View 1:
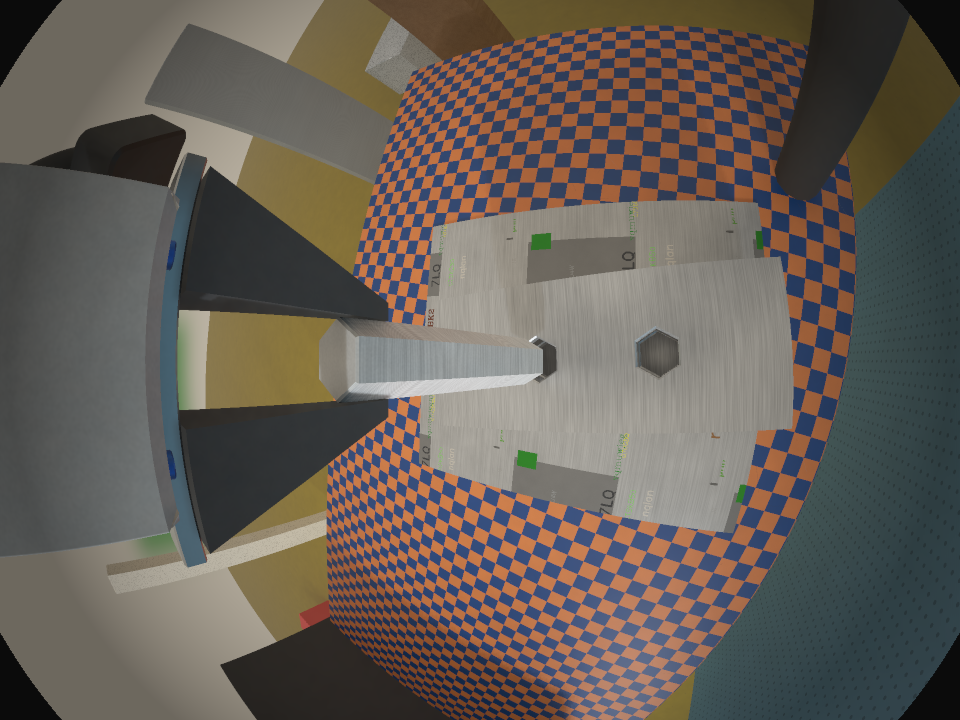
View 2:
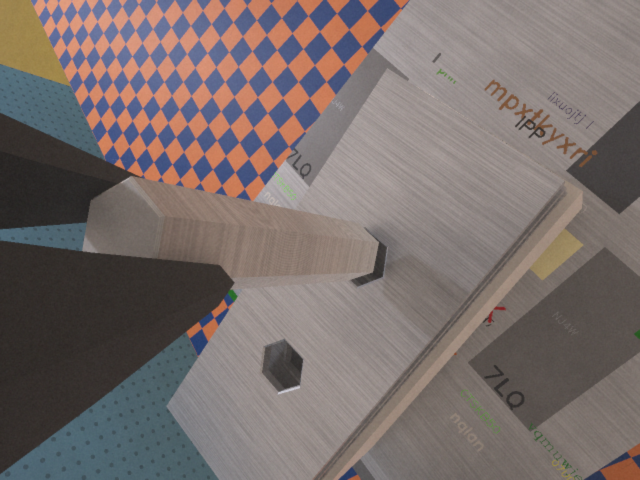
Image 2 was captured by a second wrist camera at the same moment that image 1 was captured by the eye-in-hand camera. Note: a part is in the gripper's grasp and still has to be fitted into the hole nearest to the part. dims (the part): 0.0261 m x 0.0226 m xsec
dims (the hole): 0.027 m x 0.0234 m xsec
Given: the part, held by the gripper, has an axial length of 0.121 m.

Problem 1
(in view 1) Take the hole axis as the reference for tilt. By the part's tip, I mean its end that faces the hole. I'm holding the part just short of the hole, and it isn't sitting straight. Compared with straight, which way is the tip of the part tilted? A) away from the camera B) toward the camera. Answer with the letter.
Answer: B
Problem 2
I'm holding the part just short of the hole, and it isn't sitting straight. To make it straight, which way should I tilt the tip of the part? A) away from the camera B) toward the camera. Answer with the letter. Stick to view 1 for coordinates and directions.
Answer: A
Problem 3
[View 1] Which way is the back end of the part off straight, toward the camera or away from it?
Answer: Away from the camera, by 2°.
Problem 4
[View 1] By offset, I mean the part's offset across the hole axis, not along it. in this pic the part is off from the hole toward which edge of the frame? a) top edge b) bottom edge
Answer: b
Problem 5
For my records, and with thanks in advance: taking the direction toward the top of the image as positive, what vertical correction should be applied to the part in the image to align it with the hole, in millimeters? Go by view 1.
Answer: +1 mm
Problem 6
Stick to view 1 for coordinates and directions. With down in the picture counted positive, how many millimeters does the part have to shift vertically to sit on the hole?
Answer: -1 mm
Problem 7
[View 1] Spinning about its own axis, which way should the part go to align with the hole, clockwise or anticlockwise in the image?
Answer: It should go anticlockwise.
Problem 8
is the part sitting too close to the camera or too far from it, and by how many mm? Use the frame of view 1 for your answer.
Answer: too far from the camera, 3 mm
